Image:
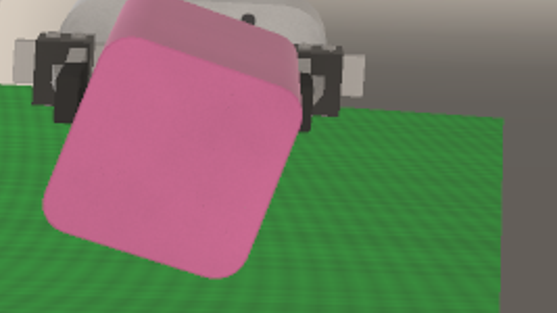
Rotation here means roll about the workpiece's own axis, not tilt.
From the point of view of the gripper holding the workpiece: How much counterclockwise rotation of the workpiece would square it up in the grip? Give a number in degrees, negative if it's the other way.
-17
